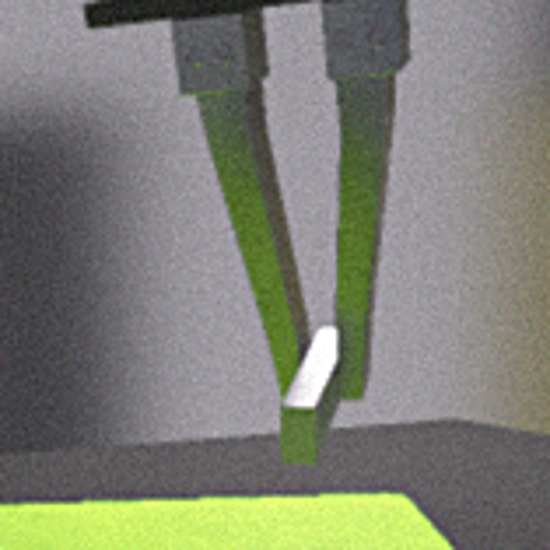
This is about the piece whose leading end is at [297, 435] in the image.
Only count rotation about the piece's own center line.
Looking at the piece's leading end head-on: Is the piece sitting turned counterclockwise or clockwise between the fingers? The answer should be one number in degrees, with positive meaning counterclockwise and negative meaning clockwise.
-6
